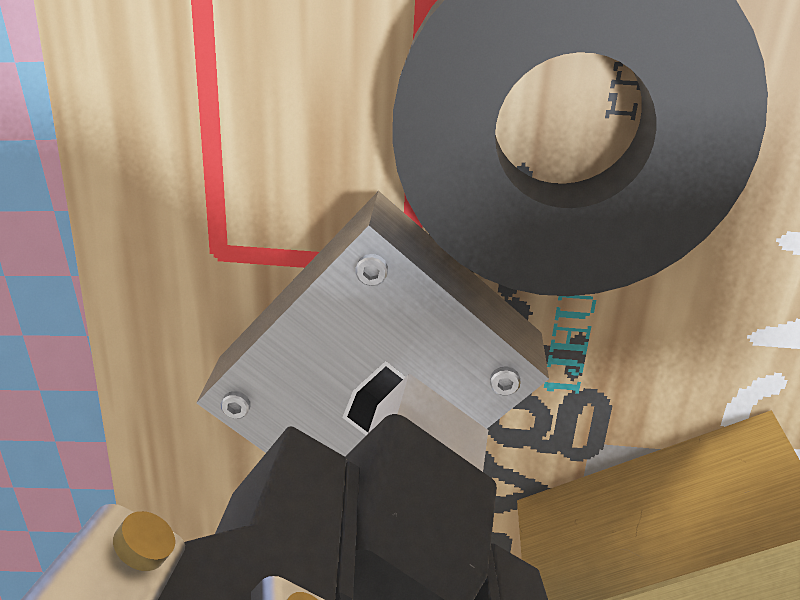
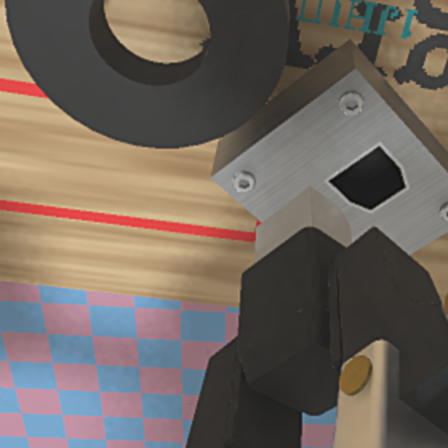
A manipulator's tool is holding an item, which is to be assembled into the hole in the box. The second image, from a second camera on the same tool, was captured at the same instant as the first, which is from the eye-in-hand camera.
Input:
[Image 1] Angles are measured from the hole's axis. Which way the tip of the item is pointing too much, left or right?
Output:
It points too much to the right.

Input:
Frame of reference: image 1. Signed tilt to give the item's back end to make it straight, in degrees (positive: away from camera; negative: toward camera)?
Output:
-3°

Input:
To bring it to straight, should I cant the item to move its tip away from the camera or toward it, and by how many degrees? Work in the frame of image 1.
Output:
Tip away from the camera, 3°

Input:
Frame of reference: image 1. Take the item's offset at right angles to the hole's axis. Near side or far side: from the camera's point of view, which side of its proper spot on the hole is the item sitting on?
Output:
Near side

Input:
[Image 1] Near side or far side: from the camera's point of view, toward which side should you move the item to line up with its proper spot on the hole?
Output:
Far side

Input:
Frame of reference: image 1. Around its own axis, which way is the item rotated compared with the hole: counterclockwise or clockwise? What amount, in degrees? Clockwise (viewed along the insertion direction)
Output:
counterclockwise, 5 deg
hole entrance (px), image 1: [391, 411]
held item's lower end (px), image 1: [422, 426]
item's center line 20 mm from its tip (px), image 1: [397, 526]
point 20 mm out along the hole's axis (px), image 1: [381, 484]
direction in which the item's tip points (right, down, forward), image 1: [0.18, -0.50, 0.84]
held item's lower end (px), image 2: [307, 223]
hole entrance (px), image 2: [371, 181]
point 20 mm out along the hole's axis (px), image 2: [380, 238]
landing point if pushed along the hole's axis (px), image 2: [306, 150]
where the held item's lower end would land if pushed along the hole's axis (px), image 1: [429, 337]
